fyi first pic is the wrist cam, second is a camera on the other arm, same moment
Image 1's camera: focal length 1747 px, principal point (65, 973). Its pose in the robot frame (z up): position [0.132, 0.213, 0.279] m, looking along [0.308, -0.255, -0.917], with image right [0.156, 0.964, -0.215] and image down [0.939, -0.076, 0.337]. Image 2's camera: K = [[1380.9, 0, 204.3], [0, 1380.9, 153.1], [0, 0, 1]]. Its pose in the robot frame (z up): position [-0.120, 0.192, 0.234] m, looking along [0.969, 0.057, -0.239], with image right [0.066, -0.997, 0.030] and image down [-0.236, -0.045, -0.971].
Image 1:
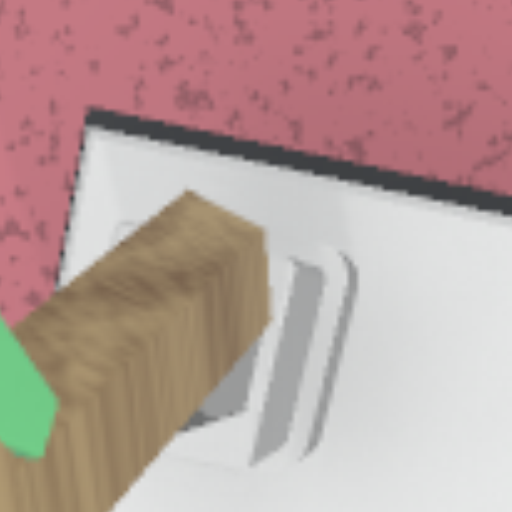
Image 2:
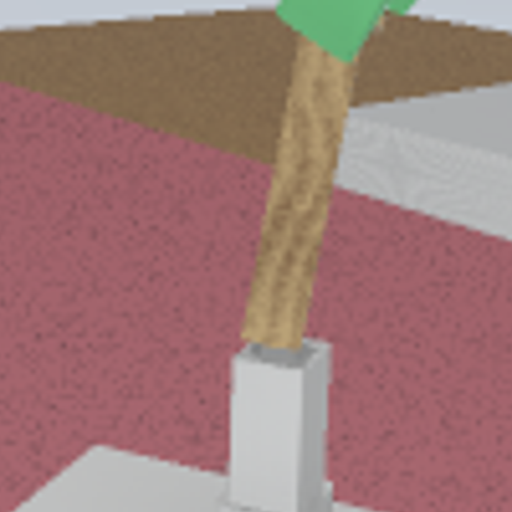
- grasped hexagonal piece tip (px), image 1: (196, 281)
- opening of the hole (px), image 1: (181, 349)
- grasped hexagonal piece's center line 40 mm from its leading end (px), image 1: (18, 451)
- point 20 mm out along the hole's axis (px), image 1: (136, 352)
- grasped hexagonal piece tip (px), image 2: (271, 342)
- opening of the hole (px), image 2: (282, 349)
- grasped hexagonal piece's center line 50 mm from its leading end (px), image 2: (323, 82)
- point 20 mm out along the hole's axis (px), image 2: (287, 250)
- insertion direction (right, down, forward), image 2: [-0.03, 0.97, 0.24]
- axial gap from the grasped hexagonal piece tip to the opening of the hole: 3 mm
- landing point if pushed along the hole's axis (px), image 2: (270, 357)
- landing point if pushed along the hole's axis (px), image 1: (202, 282)

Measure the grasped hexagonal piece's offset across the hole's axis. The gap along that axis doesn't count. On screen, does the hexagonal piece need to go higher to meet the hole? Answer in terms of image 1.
No

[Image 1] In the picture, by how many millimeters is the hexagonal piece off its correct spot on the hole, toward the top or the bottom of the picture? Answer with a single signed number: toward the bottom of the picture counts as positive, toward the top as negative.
-5 mm

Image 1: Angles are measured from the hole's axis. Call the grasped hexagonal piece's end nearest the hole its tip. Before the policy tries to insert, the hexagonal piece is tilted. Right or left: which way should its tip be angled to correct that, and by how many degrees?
Left, 6 degrees

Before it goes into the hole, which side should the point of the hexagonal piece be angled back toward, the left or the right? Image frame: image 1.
It should be angled back toward the left.

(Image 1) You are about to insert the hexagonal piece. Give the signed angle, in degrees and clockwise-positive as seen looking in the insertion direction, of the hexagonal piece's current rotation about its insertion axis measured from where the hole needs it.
-16°

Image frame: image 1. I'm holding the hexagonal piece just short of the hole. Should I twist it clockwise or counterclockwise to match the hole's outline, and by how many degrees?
Clockwise, 16 degrees.

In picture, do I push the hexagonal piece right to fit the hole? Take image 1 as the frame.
No

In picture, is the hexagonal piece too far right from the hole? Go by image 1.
Yes

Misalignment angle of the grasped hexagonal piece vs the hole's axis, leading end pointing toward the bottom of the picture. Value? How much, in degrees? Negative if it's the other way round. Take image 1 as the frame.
-14

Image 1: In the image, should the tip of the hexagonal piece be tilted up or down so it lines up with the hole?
down

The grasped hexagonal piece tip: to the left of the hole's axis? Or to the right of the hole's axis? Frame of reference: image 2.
left

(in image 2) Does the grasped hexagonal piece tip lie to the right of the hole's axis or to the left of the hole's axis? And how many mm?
left, 2 mm

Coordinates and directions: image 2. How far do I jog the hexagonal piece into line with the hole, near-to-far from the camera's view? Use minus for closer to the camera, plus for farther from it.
+5 mm

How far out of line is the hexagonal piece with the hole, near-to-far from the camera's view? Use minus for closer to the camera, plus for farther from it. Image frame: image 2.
-5 mm
